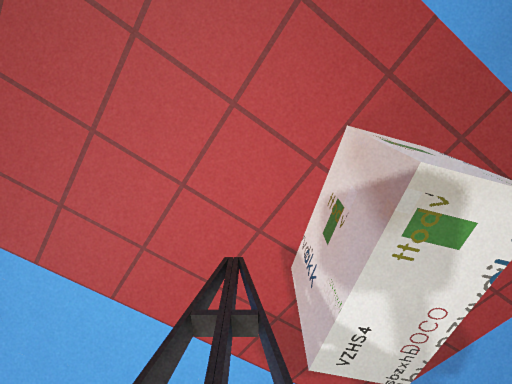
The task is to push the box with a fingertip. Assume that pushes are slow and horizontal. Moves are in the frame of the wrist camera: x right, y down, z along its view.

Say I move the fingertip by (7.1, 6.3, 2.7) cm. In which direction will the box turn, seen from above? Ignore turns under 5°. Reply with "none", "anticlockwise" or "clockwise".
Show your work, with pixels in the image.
The push goes from (234, 263) to (386, 378).
In the image, it goes mostly right.
The center of mass is at (374, 246). Projected to the push's height, it's at (405, 290).
The push's line passes below the center of mass.
Pushing right, below the center of mass, turns it counterclockwise.
Answer: anticlockwise
